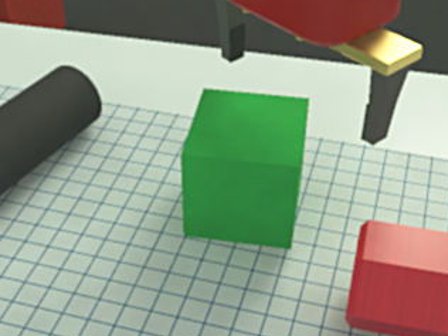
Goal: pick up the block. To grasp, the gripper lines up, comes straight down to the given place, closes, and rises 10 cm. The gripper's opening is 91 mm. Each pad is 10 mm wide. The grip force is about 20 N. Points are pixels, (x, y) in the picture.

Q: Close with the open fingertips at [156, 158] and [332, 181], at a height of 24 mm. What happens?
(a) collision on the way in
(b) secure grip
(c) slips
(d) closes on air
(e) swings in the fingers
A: b
